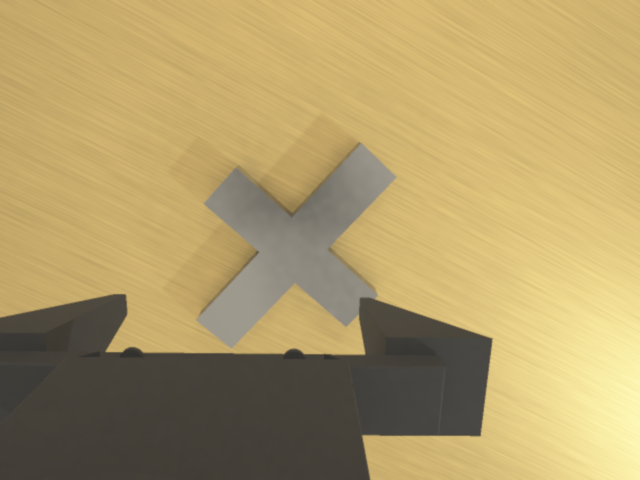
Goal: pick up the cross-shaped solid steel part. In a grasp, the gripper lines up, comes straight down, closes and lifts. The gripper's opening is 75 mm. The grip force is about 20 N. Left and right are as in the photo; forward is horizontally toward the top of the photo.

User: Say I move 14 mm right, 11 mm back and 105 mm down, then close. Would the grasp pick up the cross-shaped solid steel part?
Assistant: Yes.

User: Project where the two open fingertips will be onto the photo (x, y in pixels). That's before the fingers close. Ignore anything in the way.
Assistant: (223, 249) and (363, 252)
